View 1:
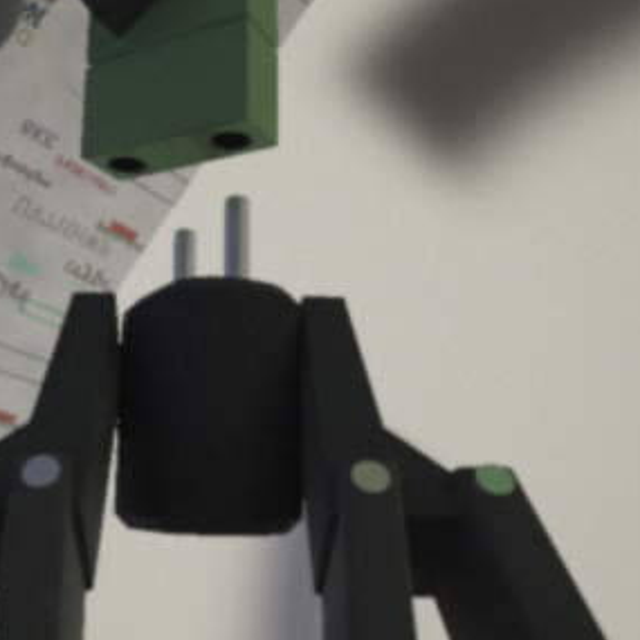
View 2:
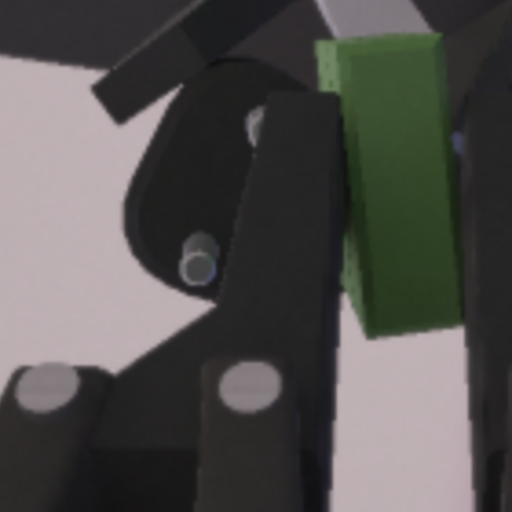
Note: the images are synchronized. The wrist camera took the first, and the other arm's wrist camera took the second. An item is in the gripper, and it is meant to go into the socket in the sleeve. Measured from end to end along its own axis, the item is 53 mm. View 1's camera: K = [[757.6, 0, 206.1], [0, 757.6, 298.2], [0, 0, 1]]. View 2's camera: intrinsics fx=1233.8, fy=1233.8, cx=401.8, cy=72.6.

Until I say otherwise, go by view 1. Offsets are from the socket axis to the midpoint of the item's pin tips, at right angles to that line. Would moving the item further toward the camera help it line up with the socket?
Yes

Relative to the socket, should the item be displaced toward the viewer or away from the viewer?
Toward the viewer

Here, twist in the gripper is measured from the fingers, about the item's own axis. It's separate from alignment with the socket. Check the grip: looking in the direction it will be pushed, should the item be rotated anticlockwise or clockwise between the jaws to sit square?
It should be rotated anticlockwise between the jaws.

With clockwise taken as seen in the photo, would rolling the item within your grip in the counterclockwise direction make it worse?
No

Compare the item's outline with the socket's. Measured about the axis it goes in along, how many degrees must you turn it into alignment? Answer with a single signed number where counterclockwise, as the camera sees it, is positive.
-32 degrees

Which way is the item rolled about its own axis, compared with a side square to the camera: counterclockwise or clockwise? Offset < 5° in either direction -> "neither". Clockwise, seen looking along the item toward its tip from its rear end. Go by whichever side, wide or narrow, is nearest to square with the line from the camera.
clockwise

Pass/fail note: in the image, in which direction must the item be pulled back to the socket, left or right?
Left

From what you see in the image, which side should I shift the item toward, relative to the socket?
The left

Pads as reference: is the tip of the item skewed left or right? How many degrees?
0°

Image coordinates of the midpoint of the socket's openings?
[177, 153]

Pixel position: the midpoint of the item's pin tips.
[209, 215]

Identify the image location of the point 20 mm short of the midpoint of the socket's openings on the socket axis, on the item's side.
[173, 277]

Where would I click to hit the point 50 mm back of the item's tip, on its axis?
[205, 510]

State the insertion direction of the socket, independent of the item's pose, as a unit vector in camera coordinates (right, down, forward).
[0.02, -0.97, 0.25]

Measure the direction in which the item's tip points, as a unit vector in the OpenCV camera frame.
[0.02, -0.97, 0.25]

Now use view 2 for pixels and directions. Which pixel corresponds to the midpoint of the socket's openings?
[371, 156]

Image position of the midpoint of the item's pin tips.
[231, 200]

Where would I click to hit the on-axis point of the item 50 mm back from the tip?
[231, 157]

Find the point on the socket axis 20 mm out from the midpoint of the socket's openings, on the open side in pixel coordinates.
[354, 141]

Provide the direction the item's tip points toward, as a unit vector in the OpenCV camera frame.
[0.14, 0.04, -0.99]

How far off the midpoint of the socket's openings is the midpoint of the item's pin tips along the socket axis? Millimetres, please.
3.7 mm

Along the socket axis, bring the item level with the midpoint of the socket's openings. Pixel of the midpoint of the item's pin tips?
[232, 204]

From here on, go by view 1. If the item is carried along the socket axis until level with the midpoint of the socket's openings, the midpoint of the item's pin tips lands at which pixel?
[210, 195]

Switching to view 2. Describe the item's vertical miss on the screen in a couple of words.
Too far down

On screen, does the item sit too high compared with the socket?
No
